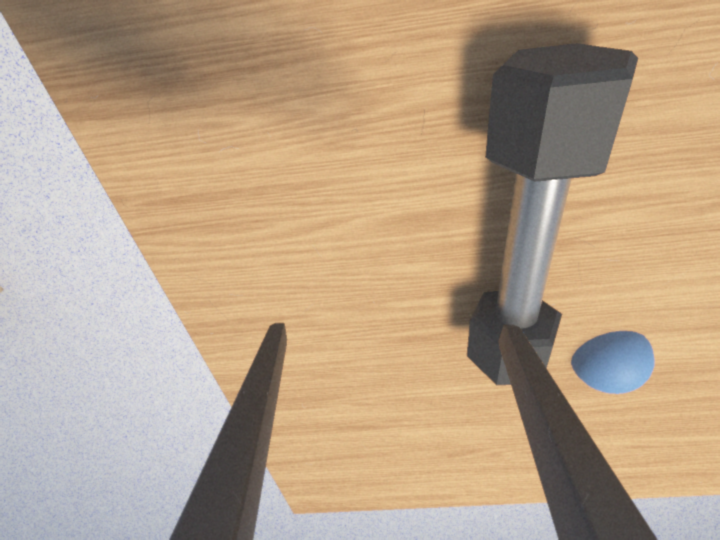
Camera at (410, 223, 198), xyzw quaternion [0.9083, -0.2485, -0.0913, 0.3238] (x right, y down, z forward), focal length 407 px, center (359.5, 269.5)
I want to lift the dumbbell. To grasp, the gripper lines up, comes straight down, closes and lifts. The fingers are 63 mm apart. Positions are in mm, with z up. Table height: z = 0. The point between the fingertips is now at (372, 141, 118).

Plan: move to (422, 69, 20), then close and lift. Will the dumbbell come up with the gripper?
Yes

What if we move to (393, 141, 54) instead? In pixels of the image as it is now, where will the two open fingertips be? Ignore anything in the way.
(351, 193) and (510, 194)

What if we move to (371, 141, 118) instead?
(283, 332) and (498, 334)

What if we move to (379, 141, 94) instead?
(313, 271) and (503, 273)

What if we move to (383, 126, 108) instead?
(344, 323) and (541, 325)

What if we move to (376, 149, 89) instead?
(292, 248) and (480, 250)

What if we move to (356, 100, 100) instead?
(324, 372) and (484, 373)

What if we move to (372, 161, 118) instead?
(239, 286) and (476, 288)
